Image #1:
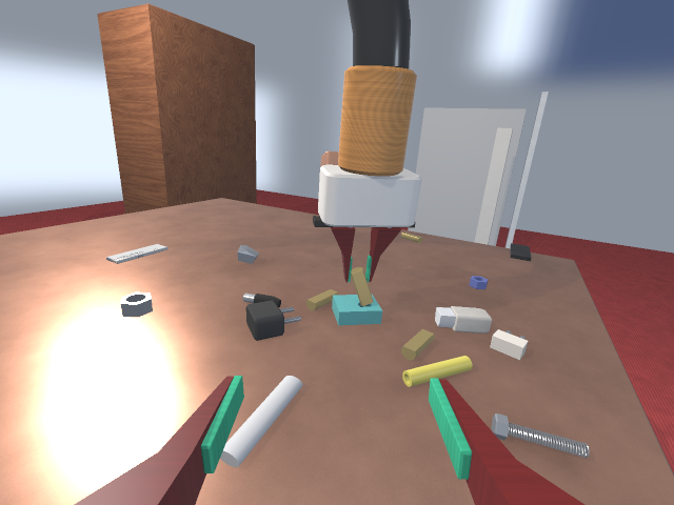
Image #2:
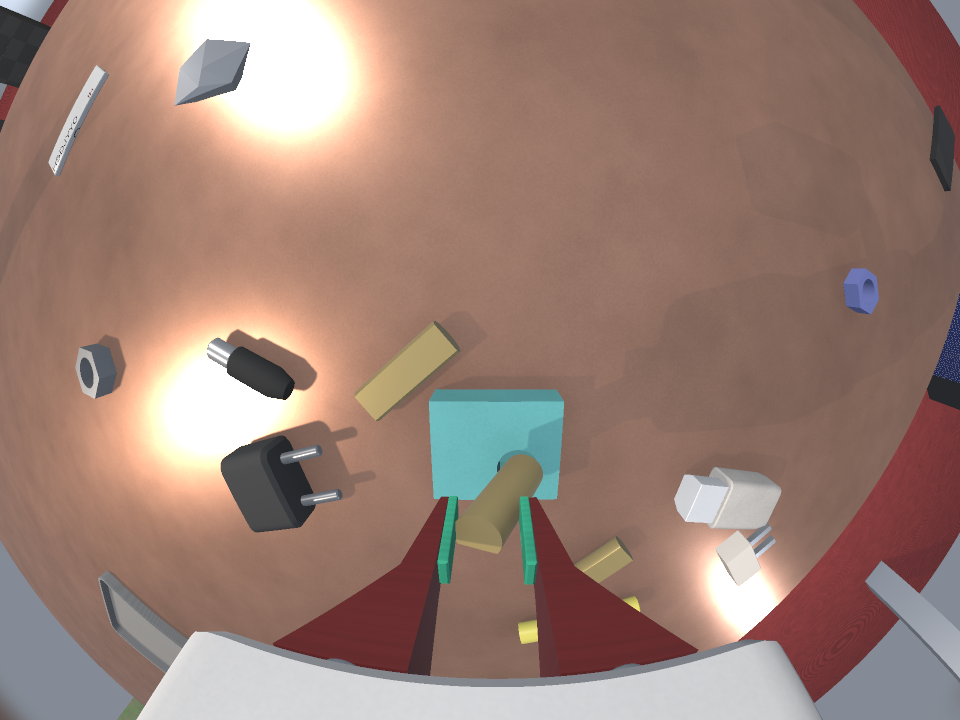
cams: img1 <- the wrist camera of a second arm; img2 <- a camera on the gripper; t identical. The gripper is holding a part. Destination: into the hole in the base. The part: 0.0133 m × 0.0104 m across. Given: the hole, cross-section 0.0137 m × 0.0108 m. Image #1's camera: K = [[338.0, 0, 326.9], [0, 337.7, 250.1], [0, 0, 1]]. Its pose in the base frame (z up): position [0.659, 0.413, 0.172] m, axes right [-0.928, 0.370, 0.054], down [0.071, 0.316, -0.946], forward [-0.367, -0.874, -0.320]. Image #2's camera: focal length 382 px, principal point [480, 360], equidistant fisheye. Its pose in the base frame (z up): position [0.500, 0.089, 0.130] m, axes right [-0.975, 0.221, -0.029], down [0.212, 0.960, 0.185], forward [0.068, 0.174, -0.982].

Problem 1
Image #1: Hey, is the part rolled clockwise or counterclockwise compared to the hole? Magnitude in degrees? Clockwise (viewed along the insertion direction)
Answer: 0.0 deg
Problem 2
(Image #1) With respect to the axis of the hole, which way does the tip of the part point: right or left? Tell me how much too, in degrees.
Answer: Right, 20.6 deg
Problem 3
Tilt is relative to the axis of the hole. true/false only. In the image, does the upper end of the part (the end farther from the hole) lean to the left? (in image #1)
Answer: true
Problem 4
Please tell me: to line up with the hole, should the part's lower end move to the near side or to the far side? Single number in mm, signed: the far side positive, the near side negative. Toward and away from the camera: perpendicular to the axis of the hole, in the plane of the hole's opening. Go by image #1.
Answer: -0.4
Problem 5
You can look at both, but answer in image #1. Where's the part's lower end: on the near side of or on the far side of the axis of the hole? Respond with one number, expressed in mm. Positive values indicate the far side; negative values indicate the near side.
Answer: 0.4
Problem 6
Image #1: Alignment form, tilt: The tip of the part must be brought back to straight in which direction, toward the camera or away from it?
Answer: The tip must be brought back 7.8° toward the camera.
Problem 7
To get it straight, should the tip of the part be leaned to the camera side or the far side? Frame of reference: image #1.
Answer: Lean it 7.8° to the camera side.
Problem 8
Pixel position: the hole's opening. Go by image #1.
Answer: [364, 304]
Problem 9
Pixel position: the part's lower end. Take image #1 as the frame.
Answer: [367, 302]
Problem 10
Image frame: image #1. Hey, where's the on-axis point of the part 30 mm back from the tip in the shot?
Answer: [358, 277]
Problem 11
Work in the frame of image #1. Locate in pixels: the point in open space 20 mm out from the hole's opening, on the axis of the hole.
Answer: [366, 286]
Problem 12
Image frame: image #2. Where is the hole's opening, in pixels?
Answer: [517, 468]
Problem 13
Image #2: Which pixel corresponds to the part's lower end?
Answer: [523, 472]
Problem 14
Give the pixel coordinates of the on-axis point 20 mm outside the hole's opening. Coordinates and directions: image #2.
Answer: [521, 499]
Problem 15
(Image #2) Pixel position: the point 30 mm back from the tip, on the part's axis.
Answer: [488, 521]
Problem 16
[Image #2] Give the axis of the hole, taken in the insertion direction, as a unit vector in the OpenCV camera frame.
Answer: [0.03, -0.18, 0.98]
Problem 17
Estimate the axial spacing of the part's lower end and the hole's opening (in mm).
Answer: 2.6 mm
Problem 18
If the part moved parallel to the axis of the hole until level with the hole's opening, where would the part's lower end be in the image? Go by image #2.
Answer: [522, 468]
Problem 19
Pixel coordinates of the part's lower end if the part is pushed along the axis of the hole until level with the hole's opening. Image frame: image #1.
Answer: [366, 304]
